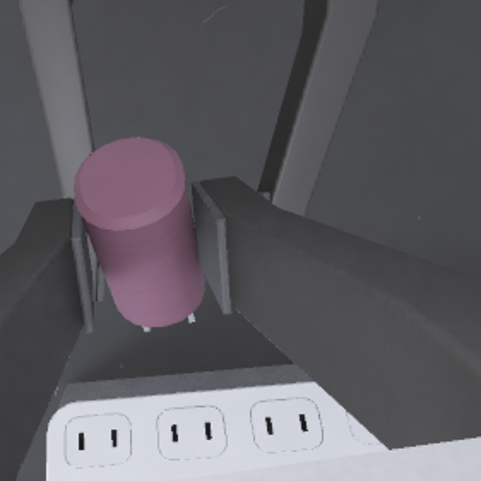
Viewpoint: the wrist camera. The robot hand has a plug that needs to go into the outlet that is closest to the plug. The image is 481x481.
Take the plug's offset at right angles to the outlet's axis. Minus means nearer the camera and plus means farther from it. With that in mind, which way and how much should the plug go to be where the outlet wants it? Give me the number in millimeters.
-1.2 mm
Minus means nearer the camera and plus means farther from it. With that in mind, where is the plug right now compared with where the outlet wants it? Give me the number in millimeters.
+1.2 mm
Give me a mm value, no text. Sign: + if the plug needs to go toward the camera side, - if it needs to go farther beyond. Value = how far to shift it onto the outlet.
1.2
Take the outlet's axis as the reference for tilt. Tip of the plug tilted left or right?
Right
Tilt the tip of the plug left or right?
Left
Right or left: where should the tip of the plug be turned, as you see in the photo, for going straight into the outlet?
left
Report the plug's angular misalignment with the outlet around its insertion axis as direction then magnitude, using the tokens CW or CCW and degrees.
CCW 4
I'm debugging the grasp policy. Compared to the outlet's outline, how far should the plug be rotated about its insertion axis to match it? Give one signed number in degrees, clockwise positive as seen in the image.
4°
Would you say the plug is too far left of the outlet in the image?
Yes
